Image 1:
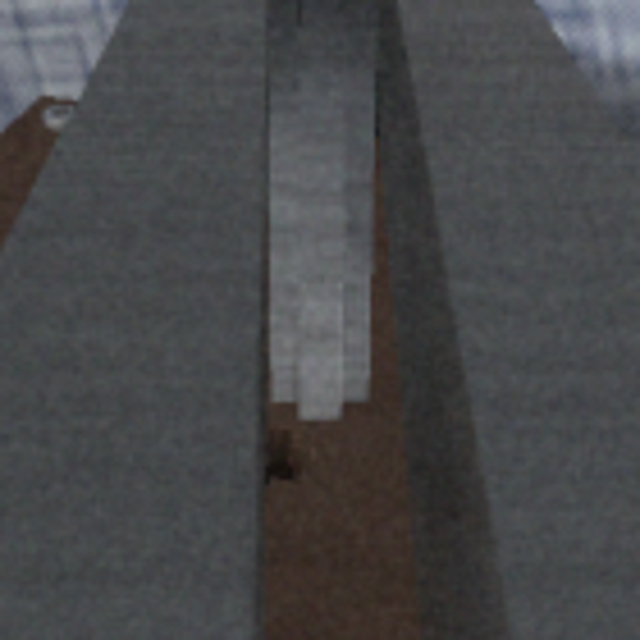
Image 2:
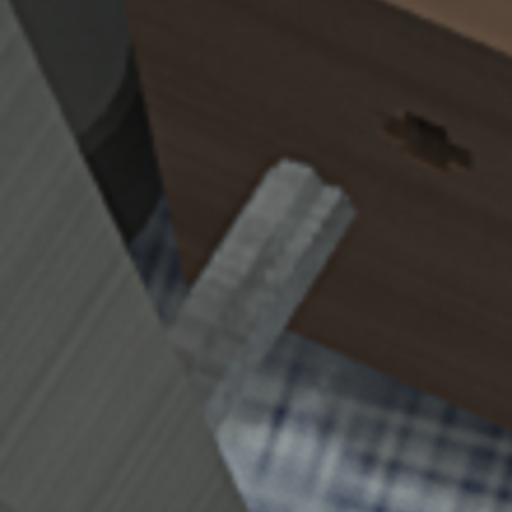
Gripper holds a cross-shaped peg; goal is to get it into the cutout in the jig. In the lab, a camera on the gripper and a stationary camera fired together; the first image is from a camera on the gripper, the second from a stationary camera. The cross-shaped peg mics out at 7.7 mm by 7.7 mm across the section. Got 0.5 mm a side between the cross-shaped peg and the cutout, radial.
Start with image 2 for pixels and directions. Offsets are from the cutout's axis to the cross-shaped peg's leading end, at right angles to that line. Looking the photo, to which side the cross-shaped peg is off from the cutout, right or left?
Left
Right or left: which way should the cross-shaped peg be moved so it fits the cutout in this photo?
right
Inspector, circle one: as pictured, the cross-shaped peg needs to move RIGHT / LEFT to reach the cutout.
Right
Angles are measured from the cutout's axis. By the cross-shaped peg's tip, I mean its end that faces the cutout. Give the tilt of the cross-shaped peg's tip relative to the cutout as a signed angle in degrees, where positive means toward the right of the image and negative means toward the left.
+3°
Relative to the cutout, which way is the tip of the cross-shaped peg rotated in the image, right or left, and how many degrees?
Right, 3 degrees
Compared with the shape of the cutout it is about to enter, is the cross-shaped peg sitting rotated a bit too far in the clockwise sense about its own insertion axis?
No
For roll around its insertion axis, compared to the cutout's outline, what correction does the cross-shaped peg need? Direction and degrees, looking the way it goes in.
Clockwise 21°
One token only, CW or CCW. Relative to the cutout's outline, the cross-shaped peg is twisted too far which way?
CCW
